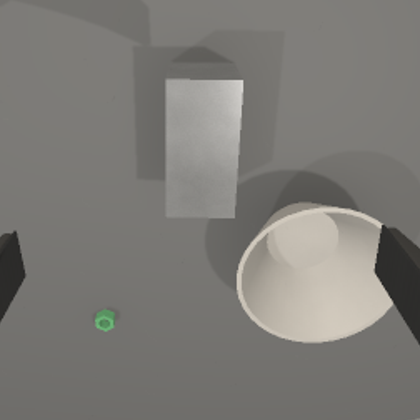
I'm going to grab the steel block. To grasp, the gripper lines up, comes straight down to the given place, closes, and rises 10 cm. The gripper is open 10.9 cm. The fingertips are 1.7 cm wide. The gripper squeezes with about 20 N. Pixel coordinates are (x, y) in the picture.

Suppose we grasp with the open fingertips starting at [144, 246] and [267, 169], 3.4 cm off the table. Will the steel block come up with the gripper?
No
